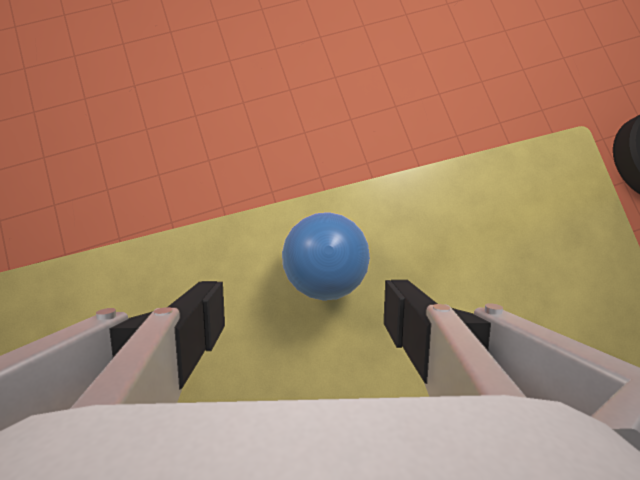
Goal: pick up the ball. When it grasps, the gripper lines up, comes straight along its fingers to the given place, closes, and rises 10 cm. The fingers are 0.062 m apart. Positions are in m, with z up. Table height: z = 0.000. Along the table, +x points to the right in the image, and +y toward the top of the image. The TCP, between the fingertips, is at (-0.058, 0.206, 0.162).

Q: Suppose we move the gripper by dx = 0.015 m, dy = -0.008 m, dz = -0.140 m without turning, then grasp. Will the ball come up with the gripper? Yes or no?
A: No
